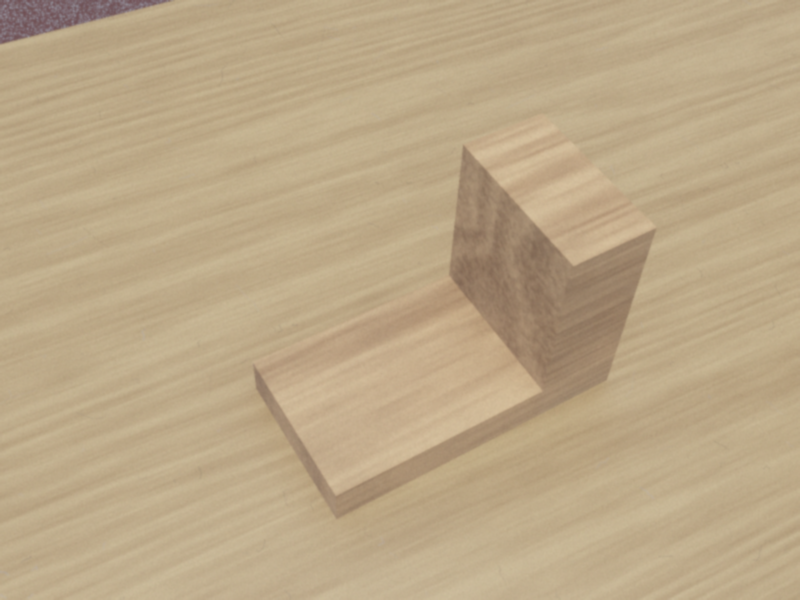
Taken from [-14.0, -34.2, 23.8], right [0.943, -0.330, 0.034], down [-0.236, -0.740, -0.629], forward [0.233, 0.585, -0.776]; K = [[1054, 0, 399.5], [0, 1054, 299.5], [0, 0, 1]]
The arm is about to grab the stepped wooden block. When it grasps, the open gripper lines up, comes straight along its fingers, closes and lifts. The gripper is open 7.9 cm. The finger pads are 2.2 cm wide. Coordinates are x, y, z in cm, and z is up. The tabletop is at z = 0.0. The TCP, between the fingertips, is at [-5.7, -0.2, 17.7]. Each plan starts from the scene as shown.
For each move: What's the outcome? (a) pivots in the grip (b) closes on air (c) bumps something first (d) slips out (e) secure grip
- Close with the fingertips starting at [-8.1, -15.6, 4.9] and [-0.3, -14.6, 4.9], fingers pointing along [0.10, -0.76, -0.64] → b
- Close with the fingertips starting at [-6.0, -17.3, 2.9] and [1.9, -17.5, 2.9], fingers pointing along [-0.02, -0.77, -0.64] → e
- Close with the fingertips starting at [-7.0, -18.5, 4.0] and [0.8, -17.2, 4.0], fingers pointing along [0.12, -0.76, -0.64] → e
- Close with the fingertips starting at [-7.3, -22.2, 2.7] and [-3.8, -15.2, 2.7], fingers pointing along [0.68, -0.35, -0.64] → d
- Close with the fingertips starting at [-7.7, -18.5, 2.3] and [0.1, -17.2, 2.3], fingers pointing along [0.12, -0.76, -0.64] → e
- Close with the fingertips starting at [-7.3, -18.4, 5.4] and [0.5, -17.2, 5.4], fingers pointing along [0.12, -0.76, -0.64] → e
